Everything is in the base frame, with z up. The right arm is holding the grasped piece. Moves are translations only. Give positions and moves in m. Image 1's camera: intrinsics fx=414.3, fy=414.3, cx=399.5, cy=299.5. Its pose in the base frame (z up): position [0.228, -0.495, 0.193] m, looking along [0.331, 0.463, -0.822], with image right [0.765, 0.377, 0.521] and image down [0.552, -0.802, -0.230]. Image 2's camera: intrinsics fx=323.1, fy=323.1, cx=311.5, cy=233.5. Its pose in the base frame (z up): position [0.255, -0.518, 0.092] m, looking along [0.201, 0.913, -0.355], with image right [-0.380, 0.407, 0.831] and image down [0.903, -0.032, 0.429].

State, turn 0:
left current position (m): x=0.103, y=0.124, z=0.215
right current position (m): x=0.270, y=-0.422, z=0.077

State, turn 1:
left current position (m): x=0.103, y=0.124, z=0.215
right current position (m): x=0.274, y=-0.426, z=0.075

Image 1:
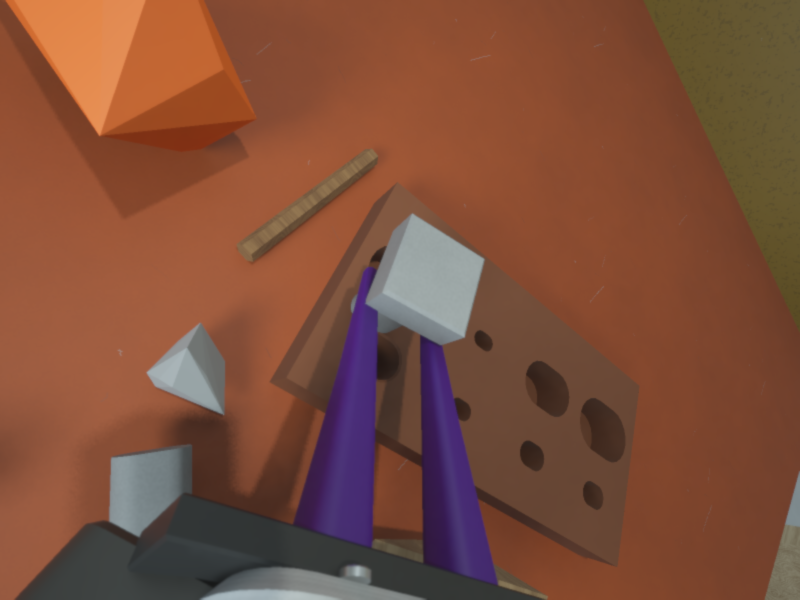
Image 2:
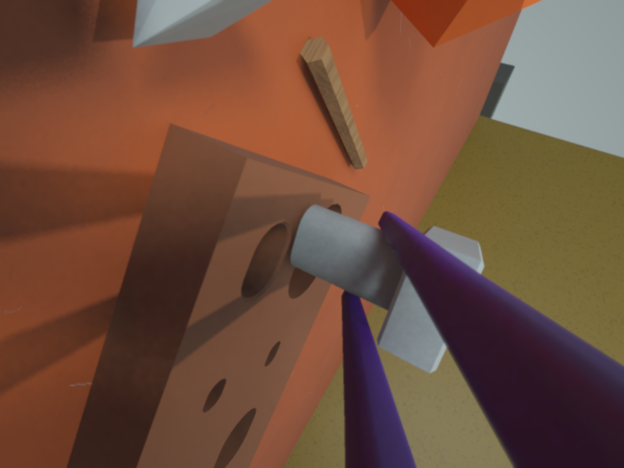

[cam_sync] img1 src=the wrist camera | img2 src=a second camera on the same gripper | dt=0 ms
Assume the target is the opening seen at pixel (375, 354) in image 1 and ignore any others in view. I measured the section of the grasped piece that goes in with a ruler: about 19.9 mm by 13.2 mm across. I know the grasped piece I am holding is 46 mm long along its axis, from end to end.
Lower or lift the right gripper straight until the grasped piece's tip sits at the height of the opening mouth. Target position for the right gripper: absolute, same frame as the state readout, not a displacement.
x=0.274, y=-0.426, z=0.073
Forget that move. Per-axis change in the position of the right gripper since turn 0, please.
x=0.004, y=-0.004, z=-0.002
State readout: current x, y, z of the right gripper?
x=0.274, y=-0.426, z=0.075
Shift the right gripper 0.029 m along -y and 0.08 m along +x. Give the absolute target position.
x=0.354, y=-0.455, z=0.075
